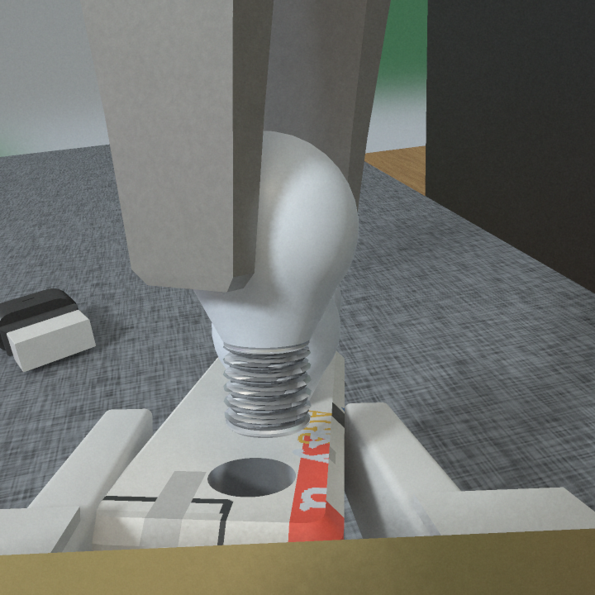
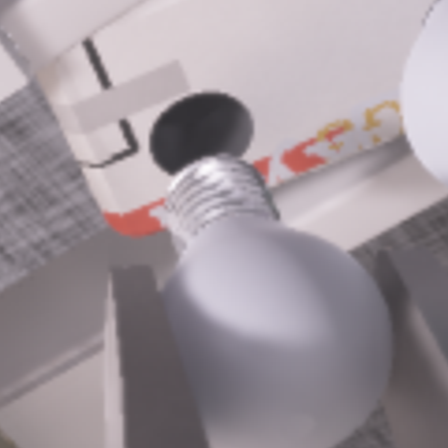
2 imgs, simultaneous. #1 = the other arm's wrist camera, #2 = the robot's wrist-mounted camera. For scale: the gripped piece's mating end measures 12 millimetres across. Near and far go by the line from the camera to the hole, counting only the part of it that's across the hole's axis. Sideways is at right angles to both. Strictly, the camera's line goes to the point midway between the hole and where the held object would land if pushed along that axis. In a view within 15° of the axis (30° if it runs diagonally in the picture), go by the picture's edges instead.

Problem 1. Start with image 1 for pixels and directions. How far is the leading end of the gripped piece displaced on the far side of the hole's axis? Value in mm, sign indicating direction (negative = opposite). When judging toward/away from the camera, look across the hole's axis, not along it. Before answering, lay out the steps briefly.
Image 1: leading end at (268, 422), hole at (251, 476)
Image 2: leading end at (214, 195), hole at (201, 136)
Let g be the gap along the axis, d the offset away from image 1's camera, and s the offset to the right in image 1
s ≈ 2.4 mm
In image 1 it looks 6.9 mm out along the axis: 0.91 g + 0.43 d - 0.01 s = 6.9
In image 2 it looks -0.8 mm across the axis (right is positive): 0.98 d + 0.18 s = -0.8
Solving: g = 8.2 mm, d = -1.3 mm
Answer: -1.3
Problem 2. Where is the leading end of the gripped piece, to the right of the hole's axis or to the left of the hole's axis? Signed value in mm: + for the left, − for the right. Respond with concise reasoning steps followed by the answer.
Leading end at (268, 422), hole at (251, 476)
Gap along the axis ≈ 8.2 mm
Pushed straight in, it lands at (269, 479)
Its miss has a component of 17.0 px to the right
Scale that way ≈ 7.15 px/mm
Offset = 17.0 / 7.15 = 2.4 mm
Answer: -2.4
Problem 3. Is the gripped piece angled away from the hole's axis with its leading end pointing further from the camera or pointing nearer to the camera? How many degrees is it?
0°
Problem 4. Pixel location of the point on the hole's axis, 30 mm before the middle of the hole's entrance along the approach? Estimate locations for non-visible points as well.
(247, 264)
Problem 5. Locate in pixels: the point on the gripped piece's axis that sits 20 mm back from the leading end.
(265, 278)
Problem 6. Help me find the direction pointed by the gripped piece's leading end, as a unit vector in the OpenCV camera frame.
[0.01, 0.99, 0.15]
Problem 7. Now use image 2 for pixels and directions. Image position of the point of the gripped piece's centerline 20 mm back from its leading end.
(253, 304)
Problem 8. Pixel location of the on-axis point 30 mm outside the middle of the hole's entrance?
(258, 295)
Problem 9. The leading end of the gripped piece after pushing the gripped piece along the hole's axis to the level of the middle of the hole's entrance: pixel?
(200, 155)
